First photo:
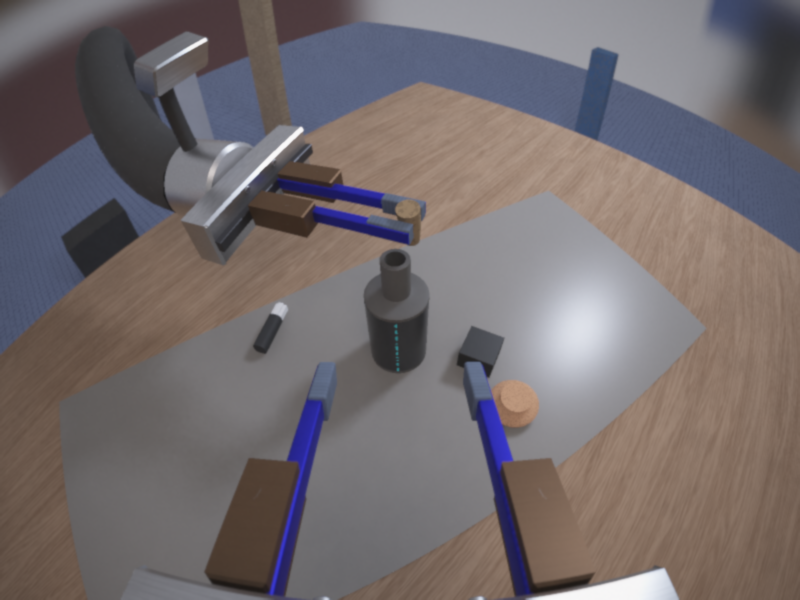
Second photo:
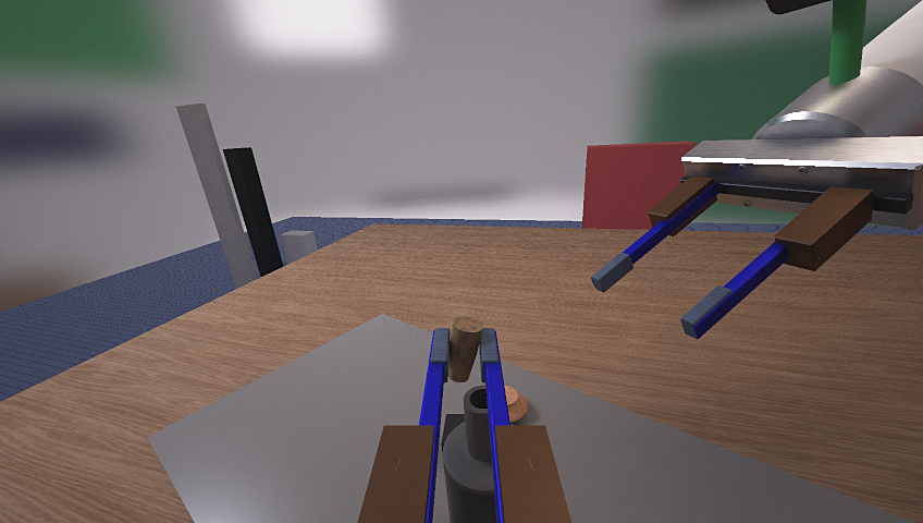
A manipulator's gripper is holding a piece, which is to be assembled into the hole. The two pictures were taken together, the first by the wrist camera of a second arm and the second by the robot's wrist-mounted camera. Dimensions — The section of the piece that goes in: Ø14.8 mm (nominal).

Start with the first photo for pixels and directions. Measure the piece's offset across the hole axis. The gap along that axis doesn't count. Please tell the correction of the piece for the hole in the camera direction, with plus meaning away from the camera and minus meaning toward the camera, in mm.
-9 mm

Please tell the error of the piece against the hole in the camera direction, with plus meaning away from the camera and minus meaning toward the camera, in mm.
+9 mm

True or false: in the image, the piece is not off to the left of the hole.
True

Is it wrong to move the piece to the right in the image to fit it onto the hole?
Yes

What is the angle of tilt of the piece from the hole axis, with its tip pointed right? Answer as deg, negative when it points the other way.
5

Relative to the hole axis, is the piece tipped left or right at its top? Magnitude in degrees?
5° left

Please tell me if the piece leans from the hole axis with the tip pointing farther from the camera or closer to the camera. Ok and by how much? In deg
11° farther

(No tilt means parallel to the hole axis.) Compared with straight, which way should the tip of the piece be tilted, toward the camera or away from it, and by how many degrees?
Toward the camera, 11°

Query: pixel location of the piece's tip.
(411, 239)

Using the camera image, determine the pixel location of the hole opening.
(395, 258)

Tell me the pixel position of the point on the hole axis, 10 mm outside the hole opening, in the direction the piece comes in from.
(394, 248)

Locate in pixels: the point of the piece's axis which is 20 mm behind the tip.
(409, 221)

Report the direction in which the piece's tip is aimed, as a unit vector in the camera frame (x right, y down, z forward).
[0.10, 0.47, 0.88]

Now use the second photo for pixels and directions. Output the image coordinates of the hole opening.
(483, 398)

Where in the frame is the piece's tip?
(458, 375)

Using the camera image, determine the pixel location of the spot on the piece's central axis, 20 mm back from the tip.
(464, 344)

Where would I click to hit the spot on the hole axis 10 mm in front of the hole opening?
(482, 383)

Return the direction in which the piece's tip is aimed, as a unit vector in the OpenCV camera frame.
[-0.16, 0.92, 0.37]

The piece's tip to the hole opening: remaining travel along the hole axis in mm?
10 mm

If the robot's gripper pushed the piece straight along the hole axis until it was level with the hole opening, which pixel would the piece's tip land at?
(459, 389)

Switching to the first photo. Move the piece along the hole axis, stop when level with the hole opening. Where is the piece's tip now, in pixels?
(411, 249)

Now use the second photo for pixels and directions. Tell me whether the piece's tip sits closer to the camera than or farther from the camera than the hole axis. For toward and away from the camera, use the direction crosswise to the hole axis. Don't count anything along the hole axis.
Farther
